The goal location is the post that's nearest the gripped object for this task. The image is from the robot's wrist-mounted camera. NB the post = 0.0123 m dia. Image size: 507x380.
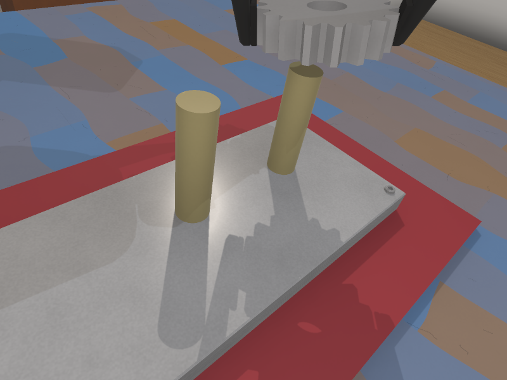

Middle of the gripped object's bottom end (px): [322, 41]
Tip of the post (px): [306, 69]
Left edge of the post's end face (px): [289, 65]
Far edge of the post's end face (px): [308, 62]
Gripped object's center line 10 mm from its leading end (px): [326, 8]
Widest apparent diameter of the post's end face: 35 px
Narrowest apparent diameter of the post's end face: 14 px
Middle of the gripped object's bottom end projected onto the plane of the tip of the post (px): [314, 70]
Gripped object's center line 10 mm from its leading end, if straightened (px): [331, 9]
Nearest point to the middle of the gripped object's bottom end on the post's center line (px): [314, 40]
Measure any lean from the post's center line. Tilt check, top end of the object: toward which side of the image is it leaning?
Left
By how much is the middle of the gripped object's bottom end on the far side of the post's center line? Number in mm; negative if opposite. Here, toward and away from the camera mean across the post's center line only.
1
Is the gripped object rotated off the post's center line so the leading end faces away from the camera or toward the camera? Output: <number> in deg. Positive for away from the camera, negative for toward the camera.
-0.1
